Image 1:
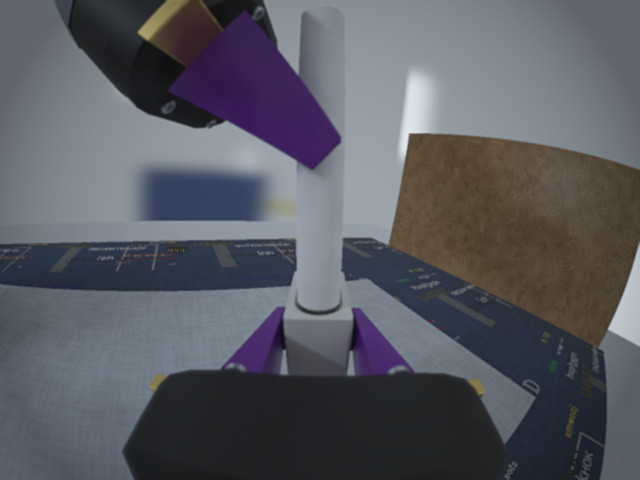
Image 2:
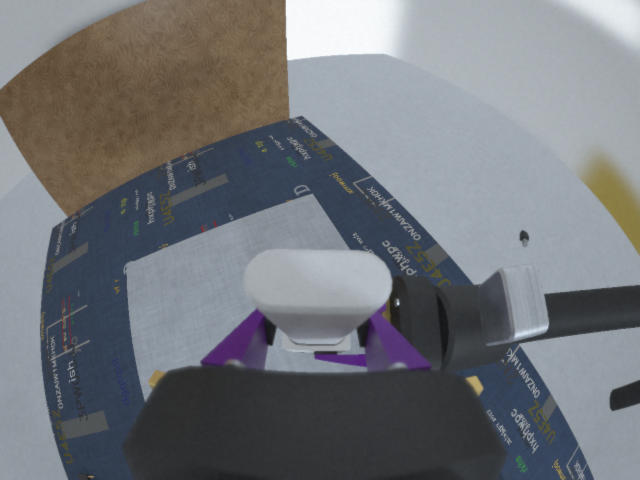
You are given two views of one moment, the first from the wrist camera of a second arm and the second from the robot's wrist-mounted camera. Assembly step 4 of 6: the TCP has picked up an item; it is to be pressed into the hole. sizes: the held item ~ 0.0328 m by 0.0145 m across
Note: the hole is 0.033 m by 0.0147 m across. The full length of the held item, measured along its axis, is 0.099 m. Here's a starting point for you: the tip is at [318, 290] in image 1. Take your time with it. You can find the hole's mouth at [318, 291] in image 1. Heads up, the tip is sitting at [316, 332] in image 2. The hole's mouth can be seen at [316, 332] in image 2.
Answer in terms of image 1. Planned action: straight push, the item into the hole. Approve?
Yes. It's lined up and straight, so slide it straight in.
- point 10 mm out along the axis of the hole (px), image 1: [319, 266]
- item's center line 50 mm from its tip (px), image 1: [320, 153]
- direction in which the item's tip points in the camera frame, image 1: [-0.02, 0.97, 0.26]
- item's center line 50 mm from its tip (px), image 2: [316, 318]
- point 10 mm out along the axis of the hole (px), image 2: [316, 330]
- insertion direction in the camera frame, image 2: [-0.02, 0.46, 0.89]
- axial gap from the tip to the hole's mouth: 0.1 mm
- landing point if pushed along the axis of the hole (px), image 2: [316, 332]
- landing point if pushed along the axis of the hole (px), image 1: [318, 291]
